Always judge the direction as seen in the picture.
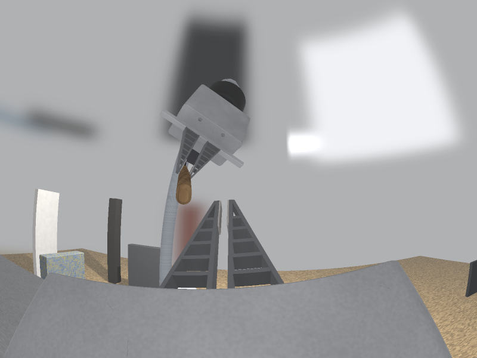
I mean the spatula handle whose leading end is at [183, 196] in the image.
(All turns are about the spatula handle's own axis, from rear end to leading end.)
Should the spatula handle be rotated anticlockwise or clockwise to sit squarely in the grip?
clockwise
